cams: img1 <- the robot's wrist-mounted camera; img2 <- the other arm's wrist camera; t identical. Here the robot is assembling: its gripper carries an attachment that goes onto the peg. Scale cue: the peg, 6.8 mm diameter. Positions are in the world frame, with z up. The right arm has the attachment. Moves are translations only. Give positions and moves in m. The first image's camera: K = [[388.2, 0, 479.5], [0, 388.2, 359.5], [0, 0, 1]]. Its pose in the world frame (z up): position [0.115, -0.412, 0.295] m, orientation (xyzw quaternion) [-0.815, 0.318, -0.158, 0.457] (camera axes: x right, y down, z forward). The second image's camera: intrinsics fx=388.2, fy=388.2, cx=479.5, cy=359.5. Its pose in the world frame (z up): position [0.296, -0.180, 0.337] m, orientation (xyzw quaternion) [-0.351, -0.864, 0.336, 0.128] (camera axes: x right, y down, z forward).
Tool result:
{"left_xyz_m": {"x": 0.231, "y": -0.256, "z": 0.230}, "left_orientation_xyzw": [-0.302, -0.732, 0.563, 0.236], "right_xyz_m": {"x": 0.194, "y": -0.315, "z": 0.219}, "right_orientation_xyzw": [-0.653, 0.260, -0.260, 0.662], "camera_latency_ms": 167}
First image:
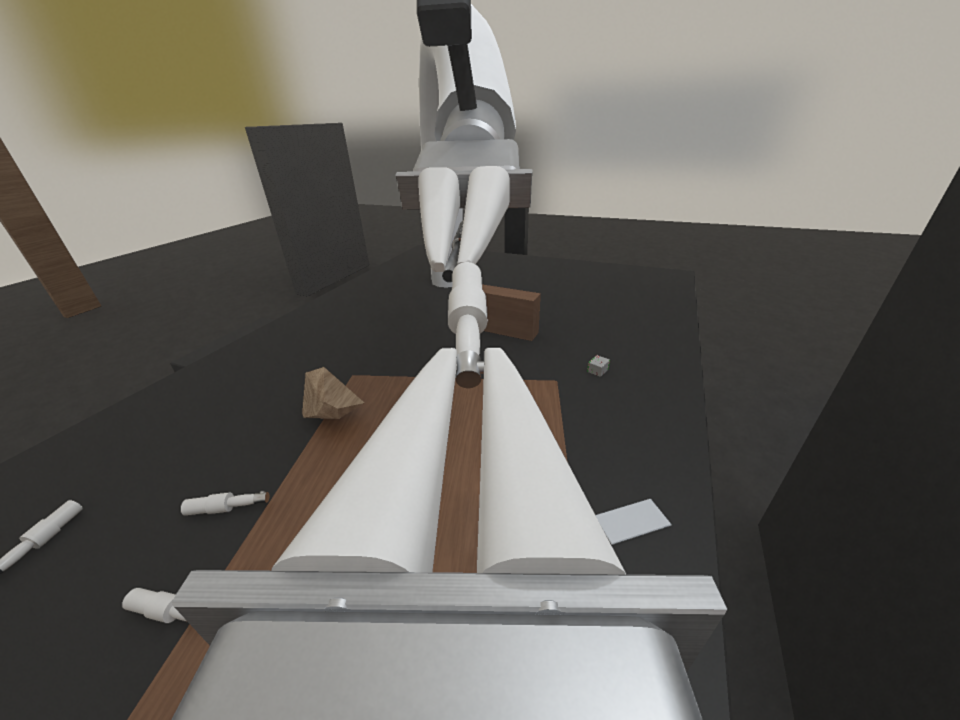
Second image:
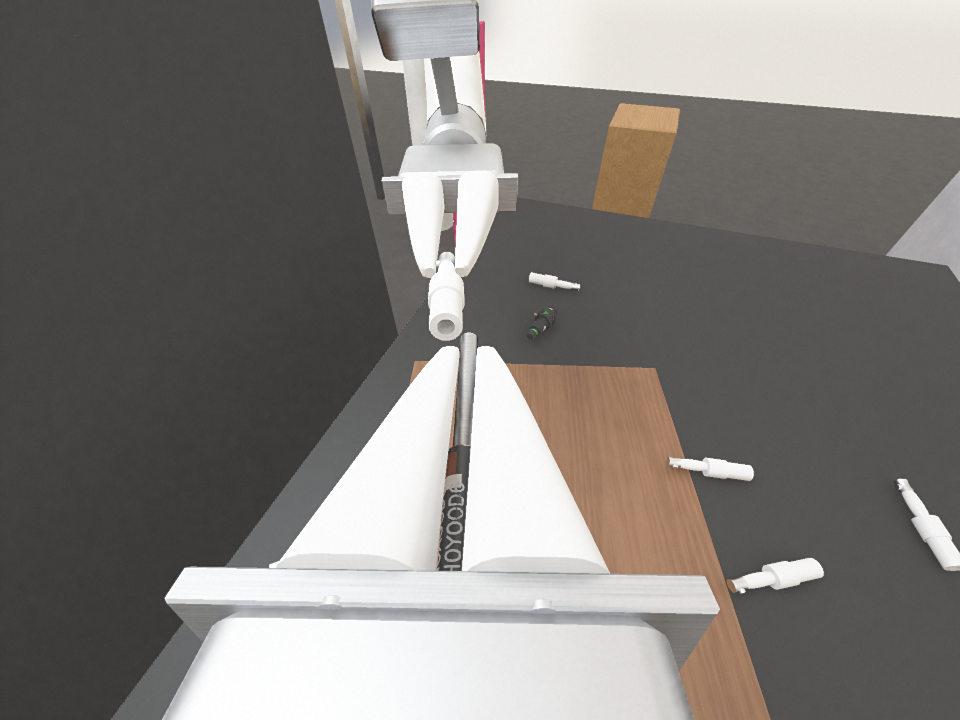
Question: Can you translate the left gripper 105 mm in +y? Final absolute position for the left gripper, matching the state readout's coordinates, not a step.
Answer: {"x": 0.231, "y": -0.151, "z": 0.230}
